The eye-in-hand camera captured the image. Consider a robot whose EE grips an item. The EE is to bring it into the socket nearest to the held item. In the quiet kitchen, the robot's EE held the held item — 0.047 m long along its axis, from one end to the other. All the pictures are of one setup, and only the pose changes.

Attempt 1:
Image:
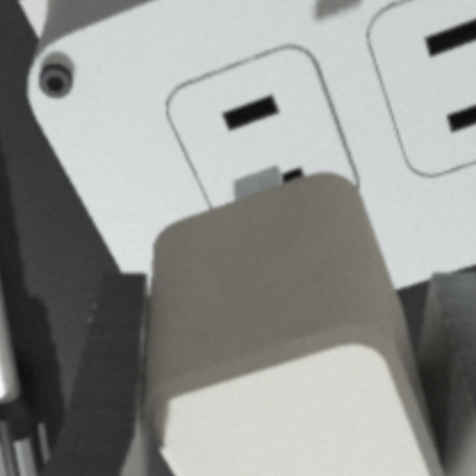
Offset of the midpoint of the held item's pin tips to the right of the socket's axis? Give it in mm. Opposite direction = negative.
+0.2
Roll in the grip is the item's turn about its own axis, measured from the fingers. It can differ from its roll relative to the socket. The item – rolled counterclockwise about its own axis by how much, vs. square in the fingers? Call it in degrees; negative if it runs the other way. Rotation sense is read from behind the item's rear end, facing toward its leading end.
+22
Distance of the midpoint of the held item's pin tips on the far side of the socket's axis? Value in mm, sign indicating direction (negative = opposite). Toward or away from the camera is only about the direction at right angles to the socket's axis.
0.0
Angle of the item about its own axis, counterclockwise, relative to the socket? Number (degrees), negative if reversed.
0
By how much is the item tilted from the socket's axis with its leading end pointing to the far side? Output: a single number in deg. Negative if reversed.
0
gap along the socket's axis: 18.4 mm

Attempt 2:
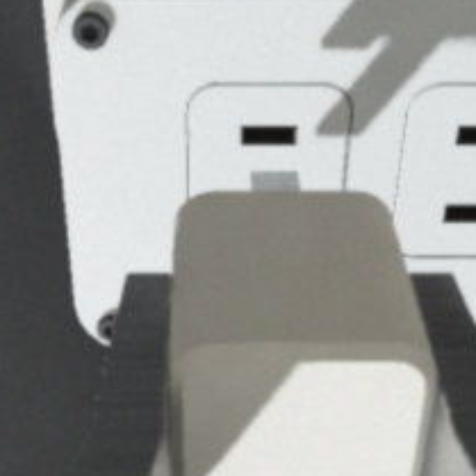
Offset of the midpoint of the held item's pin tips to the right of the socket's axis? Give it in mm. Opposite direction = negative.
0.0
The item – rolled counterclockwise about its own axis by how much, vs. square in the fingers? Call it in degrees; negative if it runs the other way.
0
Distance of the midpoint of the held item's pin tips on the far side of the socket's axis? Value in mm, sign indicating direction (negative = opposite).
+0.1
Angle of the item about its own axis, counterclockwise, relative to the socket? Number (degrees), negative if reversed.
0
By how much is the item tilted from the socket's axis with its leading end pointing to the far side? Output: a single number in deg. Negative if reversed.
0
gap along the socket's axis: 10.7 mm

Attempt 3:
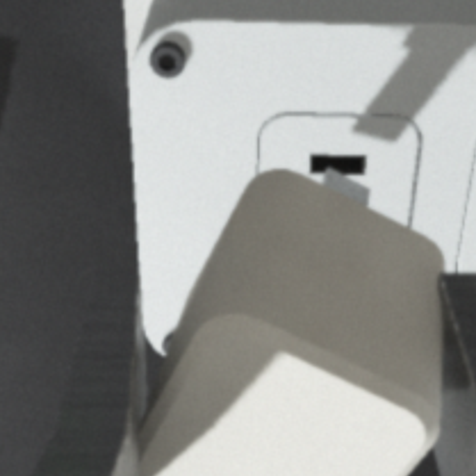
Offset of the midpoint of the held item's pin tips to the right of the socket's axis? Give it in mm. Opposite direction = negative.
-1.5
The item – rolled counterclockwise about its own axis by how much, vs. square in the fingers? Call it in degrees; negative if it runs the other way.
-23
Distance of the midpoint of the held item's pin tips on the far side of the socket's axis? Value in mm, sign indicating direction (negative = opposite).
-4.3
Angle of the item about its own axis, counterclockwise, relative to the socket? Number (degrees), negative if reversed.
-24
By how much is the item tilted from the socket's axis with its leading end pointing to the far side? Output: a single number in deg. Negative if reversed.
+1
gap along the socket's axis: 10.8 mm

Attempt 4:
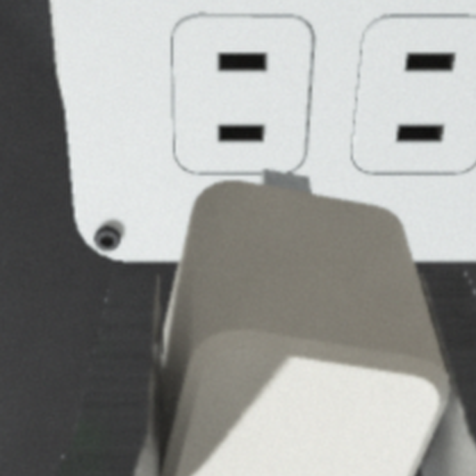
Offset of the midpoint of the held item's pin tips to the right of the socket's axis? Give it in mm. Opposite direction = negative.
+3.1
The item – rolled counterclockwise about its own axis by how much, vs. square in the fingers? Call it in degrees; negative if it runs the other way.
-12
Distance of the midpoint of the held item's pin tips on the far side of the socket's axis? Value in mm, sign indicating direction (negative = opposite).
-0.9
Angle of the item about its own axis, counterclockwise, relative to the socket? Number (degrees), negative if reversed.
-12
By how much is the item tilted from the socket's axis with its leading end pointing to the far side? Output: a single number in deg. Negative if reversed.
+1
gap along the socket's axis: 39.0 mm

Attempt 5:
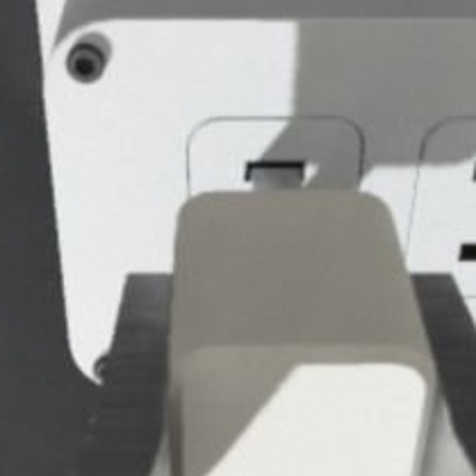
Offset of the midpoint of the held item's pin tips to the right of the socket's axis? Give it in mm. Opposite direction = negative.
0.0
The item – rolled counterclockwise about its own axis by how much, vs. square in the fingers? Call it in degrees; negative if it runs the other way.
0
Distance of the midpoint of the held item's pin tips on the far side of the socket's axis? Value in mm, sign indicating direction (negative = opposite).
0.0
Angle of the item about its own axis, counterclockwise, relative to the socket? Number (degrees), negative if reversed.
0
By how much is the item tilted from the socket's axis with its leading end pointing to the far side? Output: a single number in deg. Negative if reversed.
0
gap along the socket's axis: 0.1 mm

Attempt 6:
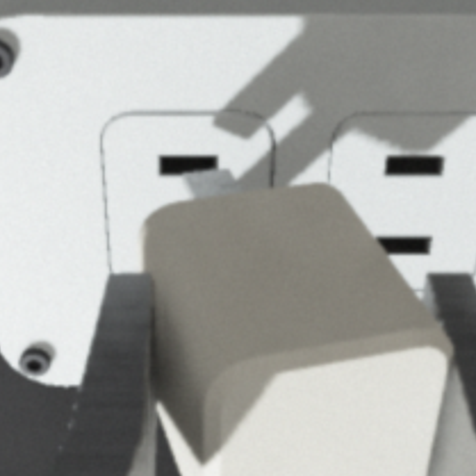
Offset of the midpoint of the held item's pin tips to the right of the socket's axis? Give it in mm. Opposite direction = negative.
+2.2
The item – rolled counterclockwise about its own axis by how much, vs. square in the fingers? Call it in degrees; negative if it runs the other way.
-1
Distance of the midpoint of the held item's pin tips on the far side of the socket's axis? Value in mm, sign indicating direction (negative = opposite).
-0.8
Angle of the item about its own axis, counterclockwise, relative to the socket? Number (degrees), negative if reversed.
0
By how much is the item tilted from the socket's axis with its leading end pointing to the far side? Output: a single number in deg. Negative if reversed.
0
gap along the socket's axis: 3.6 mm

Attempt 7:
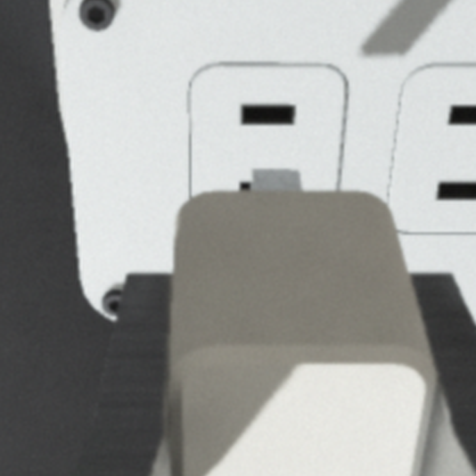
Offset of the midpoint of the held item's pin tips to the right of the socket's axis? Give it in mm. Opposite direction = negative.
+0.1
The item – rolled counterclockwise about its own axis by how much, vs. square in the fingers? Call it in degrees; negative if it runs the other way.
0
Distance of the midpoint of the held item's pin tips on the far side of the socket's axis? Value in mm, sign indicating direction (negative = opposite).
-0.4
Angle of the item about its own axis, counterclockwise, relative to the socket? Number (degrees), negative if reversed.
0
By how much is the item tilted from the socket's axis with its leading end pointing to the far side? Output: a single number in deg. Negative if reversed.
0
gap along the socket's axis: 17.7 mm
